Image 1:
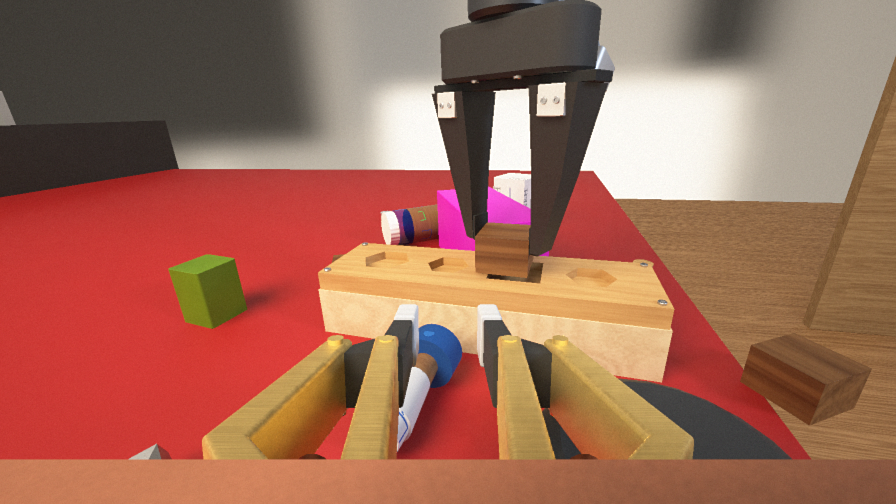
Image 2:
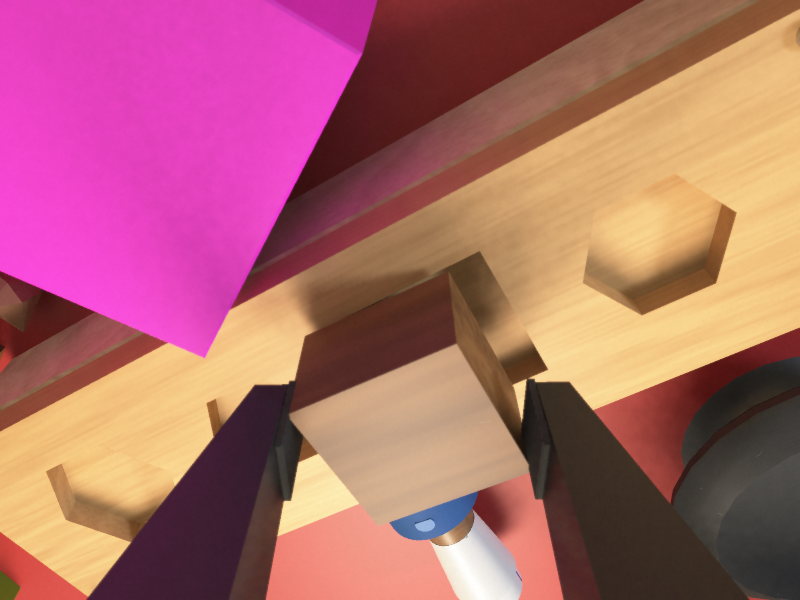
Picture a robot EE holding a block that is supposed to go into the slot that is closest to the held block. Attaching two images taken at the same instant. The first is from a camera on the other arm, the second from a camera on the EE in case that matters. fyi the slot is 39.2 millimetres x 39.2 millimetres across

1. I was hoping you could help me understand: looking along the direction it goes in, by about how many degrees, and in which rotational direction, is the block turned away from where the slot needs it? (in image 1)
2° clockwise
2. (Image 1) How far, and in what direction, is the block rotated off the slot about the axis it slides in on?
2 degrees clockwise
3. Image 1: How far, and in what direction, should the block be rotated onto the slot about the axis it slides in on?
2 degrees counterclockwise
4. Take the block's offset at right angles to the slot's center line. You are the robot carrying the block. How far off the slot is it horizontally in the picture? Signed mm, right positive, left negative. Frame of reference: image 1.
-8.1 mm
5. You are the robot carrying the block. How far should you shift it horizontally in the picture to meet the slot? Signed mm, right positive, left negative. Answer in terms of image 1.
+8.1 mm
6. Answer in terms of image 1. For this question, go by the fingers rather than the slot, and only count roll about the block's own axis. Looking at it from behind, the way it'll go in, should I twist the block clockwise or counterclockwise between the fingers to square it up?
clockwise
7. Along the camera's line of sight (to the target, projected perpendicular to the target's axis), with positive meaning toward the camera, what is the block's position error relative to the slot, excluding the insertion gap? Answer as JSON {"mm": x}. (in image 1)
{"mm": -2.5}
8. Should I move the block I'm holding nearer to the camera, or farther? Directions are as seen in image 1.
I should move it nearer.
